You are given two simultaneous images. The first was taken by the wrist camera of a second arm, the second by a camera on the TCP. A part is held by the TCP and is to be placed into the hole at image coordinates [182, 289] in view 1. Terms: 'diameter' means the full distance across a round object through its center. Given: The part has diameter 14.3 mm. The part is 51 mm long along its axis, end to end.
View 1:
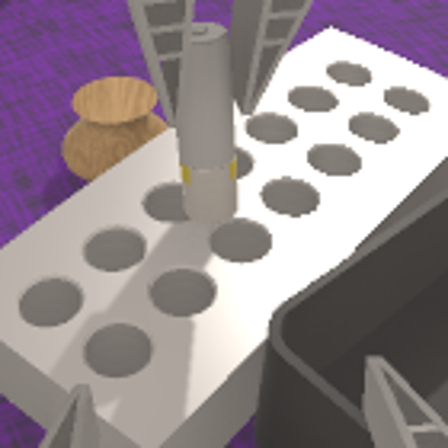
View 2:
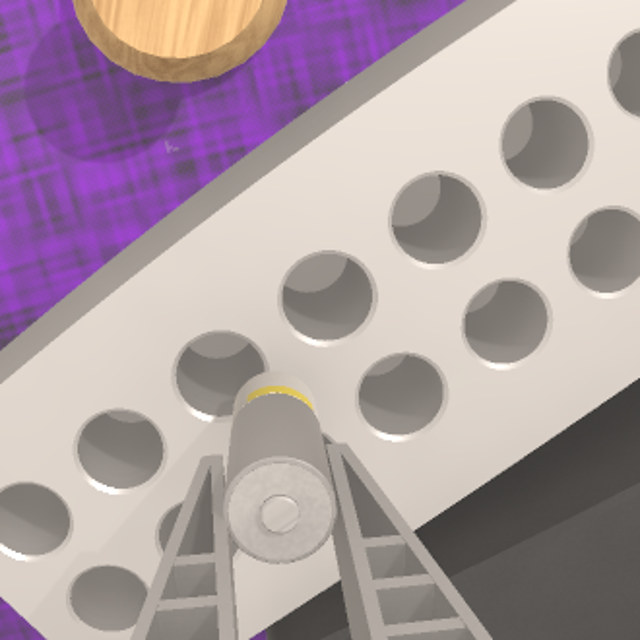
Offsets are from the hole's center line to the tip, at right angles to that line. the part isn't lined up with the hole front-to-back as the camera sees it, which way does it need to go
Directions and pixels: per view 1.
forward, toward the camera
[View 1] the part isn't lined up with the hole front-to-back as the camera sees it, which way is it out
back, away from the camera
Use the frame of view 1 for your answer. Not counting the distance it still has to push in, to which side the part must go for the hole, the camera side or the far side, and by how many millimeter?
To the camera side, 28 mm.
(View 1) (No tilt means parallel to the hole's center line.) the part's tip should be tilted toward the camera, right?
no
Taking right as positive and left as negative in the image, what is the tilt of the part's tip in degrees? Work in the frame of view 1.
5°
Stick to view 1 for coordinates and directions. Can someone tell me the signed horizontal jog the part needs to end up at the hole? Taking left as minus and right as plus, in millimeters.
-7 mm
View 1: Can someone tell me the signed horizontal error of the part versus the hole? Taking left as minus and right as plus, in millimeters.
+7 mm
